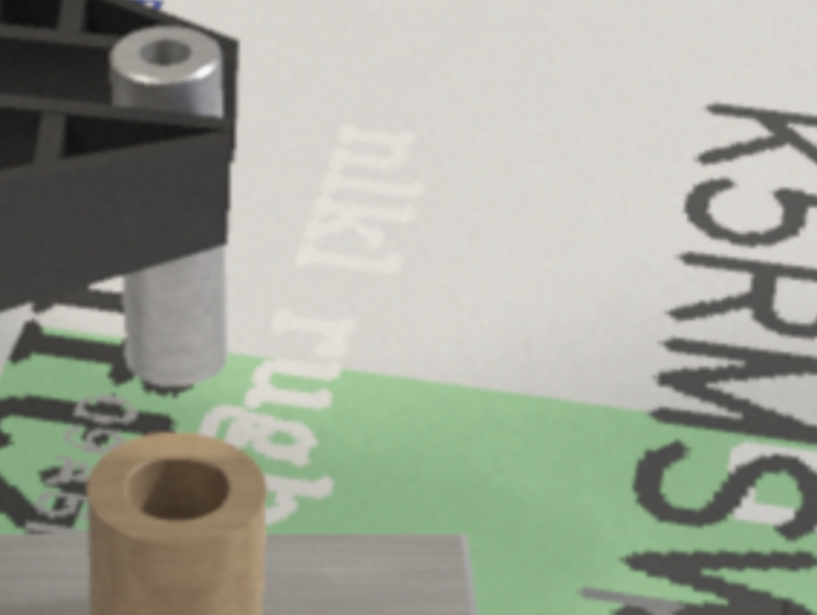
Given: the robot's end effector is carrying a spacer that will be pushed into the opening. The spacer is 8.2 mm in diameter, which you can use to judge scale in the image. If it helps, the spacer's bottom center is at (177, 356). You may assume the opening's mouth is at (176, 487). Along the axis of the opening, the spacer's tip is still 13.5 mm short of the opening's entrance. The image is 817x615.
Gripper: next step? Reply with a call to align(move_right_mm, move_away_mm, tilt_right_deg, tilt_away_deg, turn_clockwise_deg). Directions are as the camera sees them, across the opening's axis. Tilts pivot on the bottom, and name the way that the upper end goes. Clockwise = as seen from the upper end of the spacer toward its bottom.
align(0.0, 0.1, 2, -1, 0)
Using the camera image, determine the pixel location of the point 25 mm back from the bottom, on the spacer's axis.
(166, 80)
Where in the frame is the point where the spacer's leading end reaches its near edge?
(176, 386)
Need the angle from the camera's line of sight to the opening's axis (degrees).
51.4°
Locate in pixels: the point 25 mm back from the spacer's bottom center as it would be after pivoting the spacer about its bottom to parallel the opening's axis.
(178, 83)
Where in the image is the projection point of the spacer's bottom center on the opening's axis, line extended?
(177, 356)
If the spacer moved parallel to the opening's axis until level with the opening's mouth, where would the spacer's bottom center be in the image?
(176, 487)
